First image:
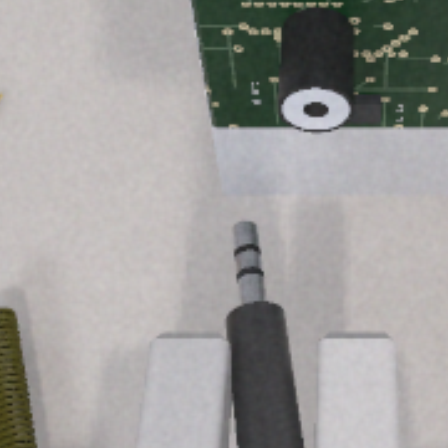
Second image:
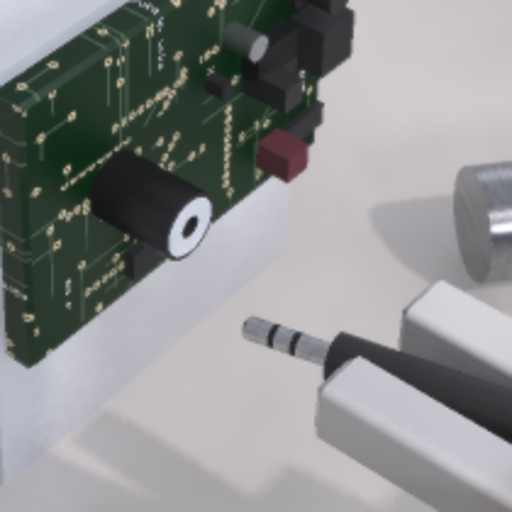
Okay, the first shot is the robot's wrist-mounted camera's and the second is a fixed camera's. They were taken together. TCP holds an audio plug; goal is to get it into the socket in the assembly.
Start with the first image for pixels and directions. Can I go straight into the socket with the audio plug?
Not yet. Swing the audio plug's tail end 10° to the left and 6° away from the viewer, pivoting on its tip. Move the audio plug 9 mm to the right and 3 mm toward the viewer. Then push it straight in.
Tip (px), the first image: [244, 225]
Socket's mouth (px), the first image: [315, 109]
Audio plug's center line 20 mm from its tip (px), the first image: [260, 362]
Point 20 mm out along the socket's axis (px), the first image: [312, 231]
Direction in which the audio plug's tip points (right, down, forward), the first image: [-0.17, -0.67, 0.72]
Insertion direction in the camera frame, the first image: [0.00, -0.74, 0.67]
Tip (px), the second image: [246, 326]
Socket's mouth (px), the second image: [190, 226]
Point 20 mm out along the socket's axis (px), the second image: [297, 288]
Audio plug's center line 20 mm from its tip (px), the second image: [374, 370]
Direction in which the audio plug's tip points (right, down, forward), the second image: [-0.87, -0.27, 0.42]
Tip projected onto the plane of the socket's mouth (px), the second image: [148, 269]
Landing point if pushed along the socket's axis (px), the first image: [252, 117]
